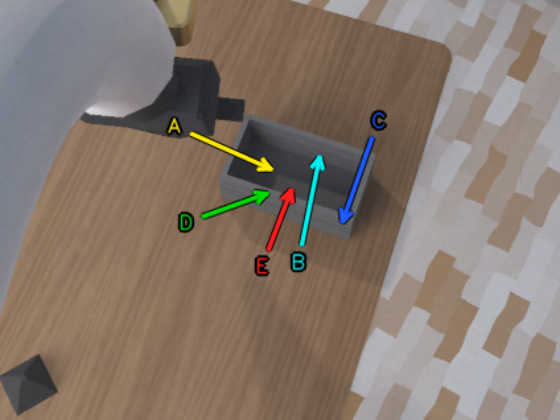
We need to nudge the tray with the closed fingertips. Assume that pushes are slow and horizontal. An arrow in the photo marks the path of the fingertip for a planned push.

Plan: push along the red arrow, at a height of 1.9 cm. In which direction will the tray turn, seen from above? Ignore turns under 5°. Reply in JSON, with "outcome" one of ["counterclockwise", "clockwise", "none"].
{"outcome": "none"}

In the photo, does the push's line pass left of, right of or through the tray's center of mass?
Through it

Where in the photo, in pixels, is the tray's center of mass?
[297, 178]

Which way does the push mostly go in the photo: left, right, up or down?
up

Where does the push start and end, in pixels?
From [268, 249] to [291, 190]
